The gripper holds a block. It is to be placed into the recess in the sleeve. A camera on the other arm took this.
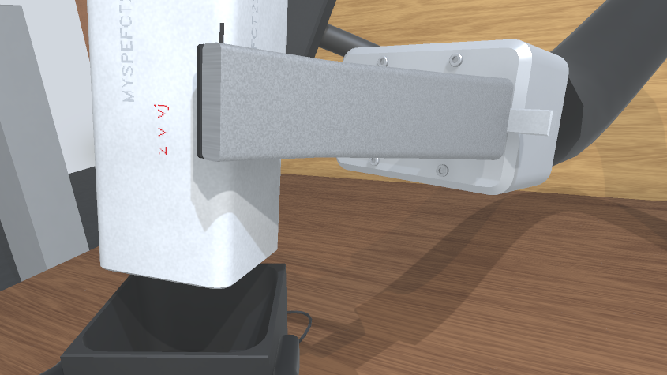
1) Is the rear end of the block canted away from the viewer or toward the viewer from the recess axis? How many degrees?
6° away
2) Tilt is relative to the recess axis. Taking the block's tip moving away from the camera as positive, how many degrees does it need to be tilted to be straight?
6°
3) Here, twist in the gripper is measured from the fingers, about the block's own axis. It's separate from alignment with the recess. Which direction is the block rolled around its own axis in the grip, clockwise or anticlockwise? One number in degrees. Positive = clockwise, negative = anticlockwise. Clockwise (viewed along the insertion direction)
-28
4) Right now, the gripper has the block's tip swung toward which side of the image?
Left
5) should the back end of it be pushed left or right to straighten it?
left
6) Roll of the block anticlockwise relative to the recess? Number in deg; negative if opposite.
-15
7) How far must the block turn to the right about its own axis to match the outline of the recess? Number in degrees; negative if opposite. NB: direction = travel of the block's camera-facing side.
15
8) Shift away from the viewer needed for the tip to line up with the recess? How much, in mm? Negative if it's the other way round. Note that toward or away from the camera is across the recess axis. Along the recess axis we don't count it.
-8
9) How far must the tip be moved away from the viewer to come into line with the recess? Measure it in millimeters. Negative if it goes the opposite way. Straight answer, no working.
-8
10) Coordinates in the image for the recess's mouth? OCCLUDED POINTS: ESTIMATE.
[192, 300]
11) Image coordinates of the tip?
[196, 257]
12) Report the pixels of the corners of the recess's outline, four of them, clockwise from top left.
[142, 264], [280, 264], [263, 352], [69, 351]
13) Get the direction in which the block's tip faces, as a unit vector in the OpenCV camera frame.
[-0.06, 0.97, 0.23]
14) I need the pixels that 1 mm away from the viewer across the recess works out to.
1.9
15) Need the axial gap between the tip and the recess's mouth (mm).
9
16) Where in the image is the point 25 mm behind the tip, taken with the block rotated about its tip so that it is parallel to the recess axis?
[187, 170]
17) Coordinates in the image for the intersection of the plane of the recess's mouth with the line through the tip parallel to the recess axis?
[199, 286]
